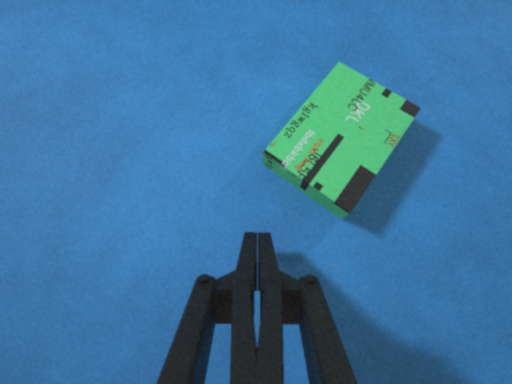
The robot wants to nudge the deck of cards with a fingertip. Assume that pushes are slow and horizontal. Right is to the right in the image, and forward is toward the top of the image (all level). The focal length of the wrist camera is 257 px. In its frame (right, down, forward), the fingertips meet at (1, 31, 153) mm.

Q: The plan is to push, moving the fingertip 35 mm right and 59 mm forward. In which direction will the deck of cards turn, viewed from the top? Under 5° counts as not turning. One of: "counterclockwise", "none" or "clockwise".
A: clockwise

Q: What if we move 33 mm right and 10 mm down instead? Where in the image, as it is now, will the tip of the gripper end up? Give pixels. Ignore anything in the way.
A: (309, 246)

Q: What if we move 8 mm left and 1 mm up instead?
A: (244, 244)
